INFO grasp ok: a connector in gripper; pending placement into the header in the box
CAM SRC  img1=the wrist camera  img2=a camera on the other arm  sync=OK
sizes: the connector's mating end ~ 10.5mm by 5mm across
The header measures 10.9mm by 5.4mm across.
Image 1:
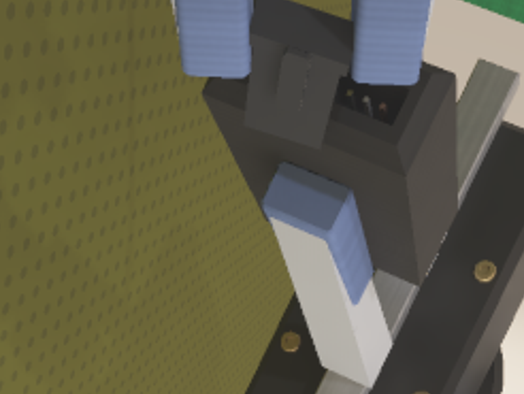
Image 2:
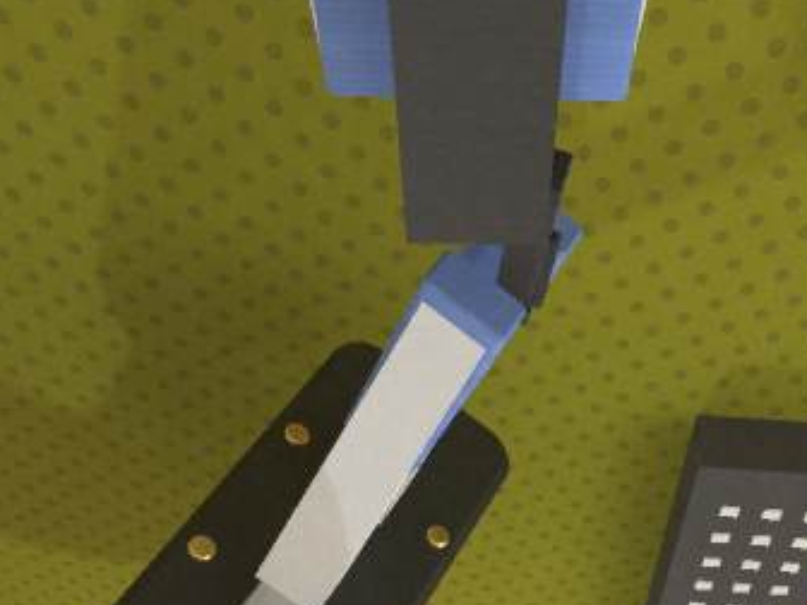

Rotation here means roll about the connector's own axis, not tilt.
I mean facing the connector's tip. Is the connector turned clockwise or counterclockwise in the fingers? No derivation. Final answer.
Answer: counterclockwise
